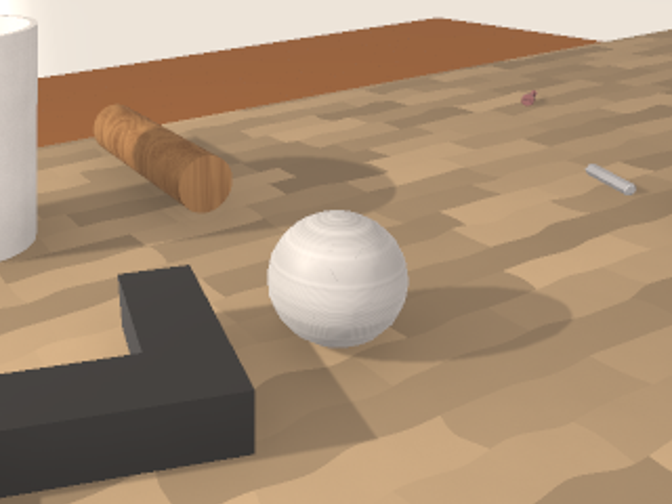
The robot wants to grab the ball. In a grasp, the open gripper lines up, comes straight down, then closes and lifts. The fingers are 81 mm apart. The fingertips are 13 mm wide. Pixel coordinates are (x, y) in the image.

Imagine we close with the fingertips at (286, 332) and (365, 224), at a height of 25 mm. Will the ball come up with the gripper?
Yes
